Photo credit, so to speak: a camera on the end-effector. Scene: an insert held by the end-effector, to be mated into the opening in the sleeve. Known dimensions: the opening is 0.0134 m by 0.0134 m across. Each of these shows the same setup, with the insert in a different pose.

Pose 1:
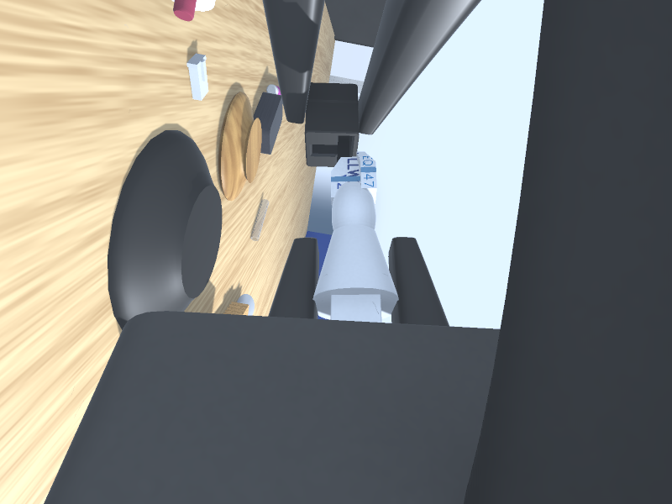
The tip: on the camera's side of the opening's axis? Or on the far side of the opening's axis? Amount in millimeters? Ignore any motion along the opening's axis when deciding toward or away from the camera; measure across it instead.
camera's side, 8 mm

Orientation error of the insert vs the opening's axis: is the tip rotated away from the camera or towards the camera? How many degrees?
towards, 3°

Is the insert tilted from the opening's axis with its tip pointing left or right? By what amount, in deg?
0°

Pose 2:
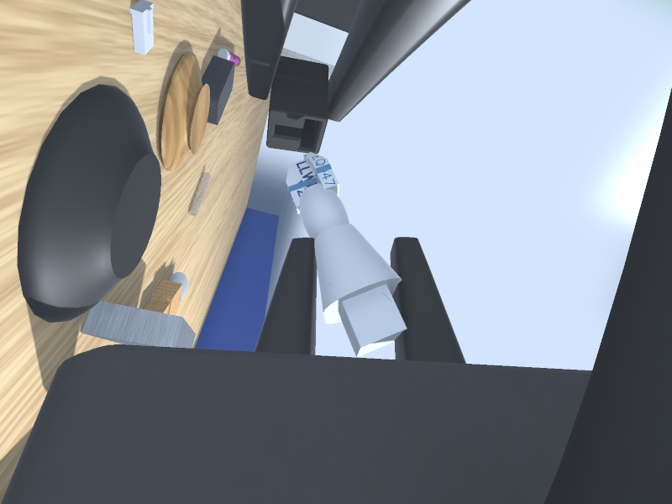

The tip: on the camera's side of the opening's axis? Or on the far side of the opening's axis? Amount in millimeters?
0 mm

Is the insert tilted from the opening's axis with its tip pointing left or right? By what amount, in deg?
left, 22°

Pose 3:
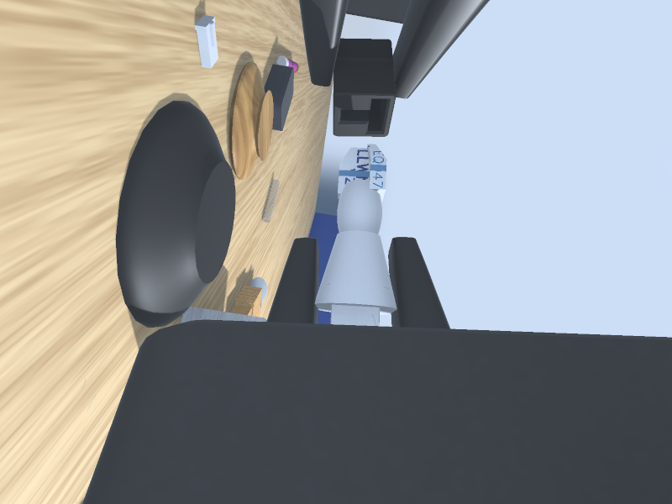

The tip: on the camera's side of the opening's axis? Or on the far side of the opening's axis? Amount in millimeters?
far side, 3 mm

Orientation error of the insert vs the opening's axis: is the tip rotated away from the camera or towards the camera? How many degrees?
towards, 10°

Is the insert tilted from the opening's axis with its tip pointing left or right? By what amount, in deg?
right, 4°

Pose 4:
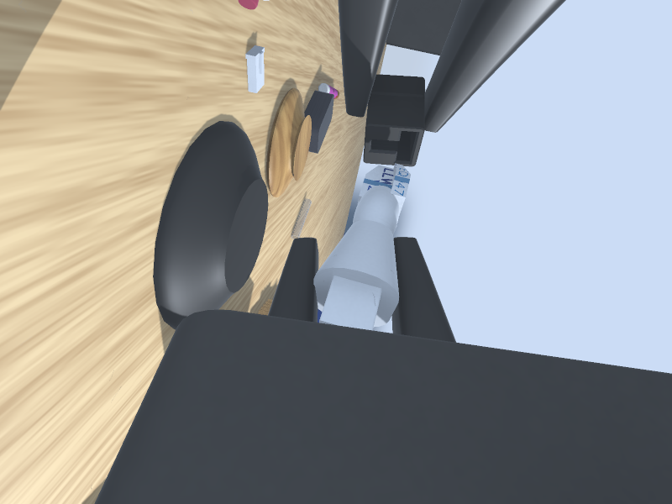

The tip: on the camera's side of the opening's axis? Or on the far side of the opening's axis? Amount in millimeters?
far side, 4 mm

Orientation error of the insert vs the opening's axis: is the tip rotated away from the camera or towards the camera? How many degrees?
away, 6°

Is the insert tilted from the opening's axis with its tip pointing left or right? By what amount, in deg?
right, 9°

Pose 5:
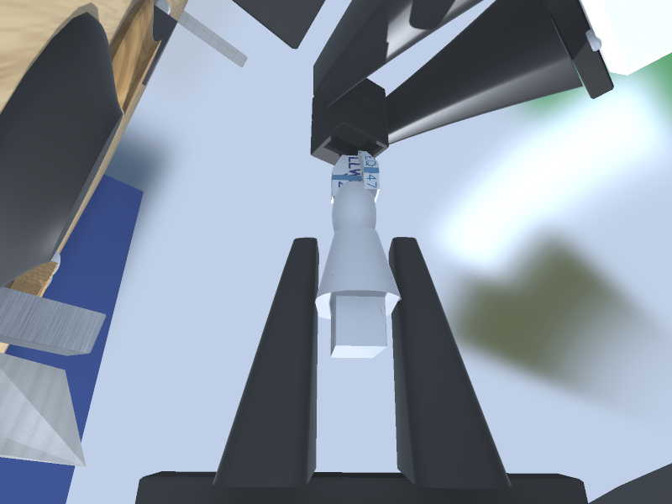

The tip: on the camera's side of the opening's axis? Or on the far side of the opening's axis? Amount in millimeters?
far side, 3 mm

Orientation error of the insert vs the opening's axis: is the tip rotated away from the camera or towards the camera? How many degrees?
towards, 1°

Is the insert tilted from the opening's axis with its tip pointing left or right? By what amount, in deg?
0°

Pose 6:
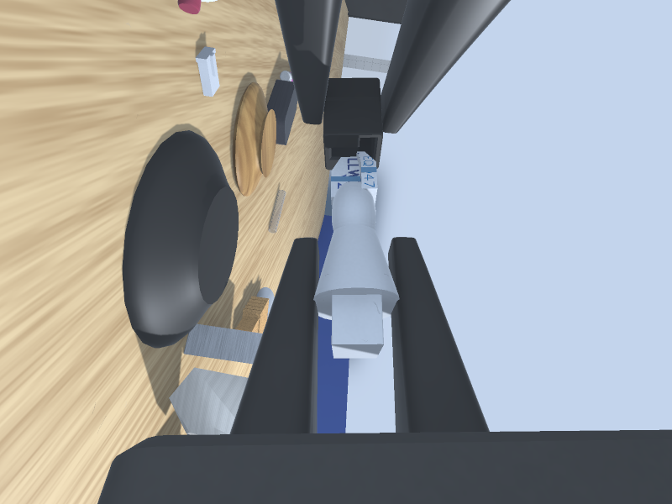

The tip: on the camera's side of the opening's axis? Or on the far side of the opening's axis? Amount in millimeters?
0 mm

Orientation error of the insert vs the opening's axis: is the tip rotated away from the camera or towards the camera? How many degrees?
0°

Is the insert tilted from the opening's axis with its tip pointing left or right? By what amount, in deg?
0°

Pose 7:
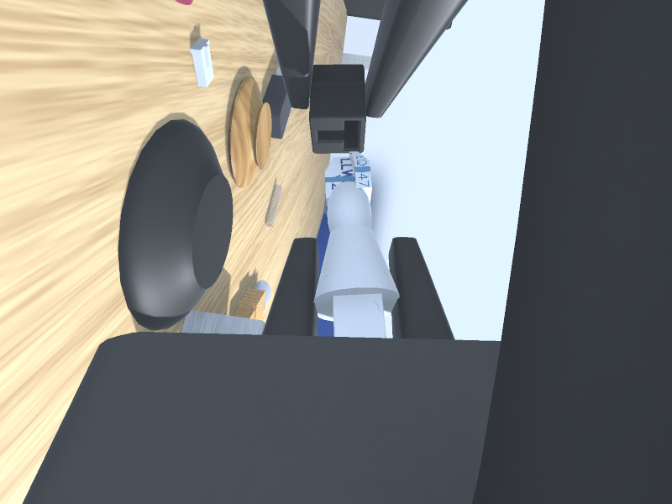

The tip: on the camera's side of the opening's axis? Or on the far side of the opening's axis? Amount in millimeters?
camera's side, 2 mm

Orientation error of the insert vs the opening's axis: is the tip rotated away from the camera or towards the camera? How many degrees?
0°

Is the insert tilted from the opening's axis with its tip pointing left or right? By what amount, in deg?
left, 3°

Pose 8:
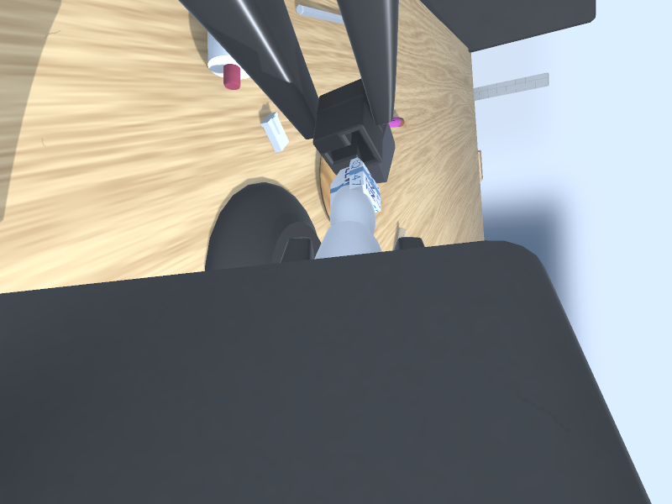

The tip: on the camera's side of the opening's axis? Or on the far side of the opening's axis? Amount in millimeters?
far side, 1 mm

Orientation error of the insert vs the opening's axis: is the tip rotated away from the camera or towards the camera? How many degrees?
away, 2°

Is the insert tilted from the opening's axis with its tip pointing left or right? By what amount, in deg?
left, 3°
